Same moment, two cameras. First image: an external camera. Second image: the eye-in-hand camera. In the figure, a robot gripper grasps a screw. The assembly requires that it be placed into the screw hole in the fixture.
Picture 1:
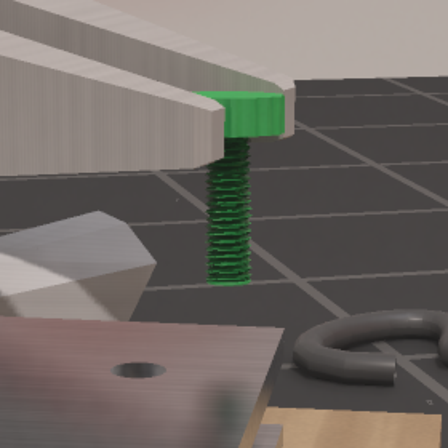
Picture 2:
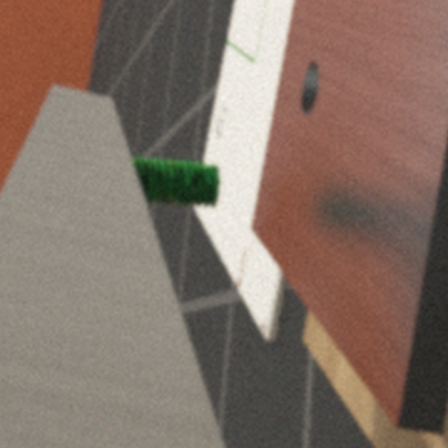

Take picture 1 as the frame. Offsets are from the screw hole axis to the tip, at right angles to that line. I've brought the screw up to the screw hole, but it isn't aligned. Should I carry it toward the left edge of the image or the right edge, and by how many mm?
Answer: The left edge, 11.3 mm
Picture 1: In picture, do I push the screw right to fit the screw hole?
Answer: No
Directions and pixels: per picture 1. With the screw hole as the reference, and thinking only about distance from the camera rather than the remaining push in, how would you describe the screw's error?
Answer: Further from the camera than the target
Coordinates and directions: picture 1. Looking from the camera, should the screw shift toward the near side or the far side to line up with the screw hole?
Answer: Near side
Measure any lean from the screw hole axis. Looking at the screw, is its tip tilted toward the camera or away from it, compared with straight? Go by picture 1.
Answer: toward
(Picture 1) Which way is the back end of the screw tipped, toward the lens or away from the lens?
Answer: Away from the lens
